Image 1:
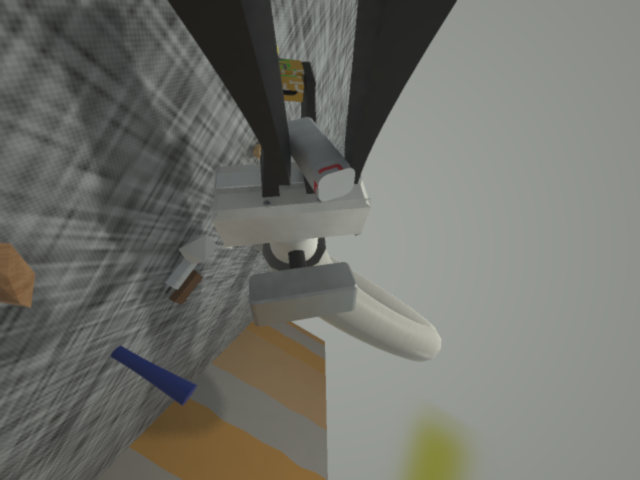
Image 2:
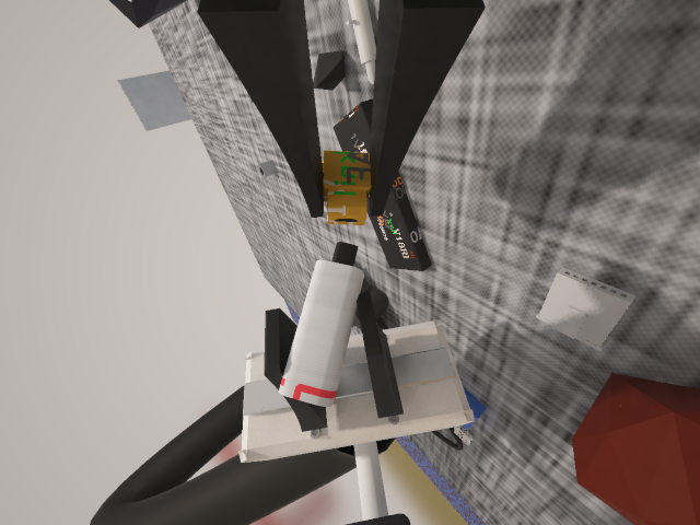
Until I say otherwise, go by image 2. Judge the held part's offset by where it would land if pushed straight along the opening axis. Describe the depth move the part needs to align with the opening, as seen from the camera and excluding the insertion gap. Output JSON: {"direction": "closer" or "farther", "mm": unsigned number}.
{"direction": "farther", "mm": 7.5}
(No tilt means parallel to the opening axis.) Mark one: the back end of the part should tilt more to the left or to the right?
right
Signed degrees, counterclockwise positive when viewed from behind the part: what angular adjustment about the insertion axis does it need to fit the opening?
-9
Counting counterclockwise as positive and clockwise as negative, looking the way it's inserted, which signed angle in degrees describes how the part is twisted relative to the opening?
9°
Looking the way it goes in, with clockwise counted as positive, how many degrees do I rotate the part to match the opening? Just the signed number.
+9
